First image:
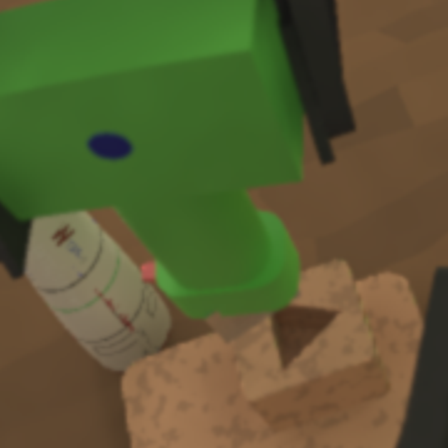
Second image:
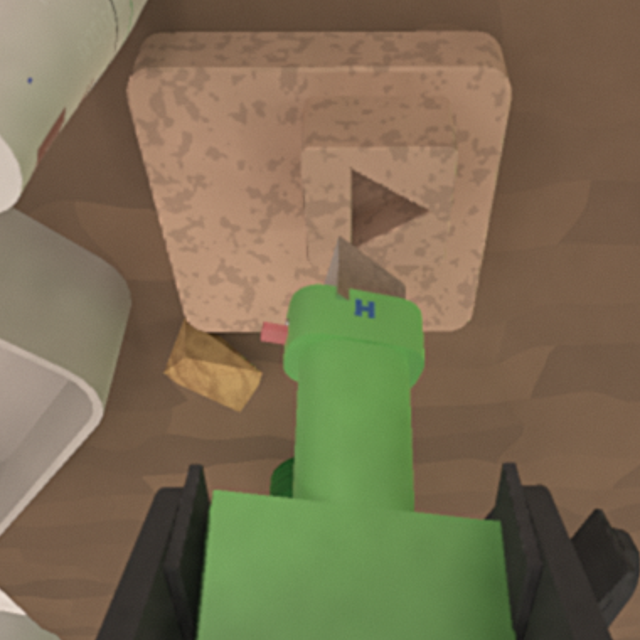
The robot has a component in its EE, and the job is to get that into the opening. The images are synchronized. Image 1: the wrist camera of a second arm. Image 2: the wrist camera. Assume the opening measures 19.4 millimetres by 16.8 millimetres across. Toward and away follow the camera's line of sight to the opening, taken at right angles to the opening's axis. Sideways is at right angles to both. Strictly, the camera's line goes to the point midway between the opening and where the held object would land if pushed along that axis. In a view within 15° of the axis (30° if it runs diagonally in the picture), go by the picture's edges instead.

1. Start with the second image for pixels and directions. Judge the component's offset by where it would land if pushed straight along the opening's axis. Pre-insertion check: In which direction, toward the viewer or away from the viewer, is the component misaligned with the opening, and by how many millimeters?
Away from the viewer, 1.6 mm
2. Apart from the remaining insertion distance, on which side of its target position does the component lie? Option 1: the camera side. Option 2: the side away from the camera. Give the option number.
2
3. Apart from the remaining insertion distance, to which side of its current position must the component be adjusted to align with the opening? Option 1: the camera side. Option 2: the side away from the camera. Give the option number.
1
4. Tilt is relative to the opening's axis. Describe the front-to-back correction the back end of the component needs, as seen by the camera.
Leaning toward the camera
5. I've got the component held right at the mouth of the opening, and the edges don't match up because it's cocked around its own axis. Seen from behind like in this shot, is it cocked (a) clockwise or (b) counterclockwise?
a
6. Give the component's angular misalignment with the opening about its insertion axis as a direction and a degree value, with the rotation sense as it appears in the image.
clockwise 15 deg
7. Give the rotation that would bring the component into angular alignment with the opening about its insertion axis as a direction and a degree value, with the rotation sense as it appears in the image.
anticlockwise 15 deg
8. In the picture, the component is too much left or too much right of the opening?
Too much left
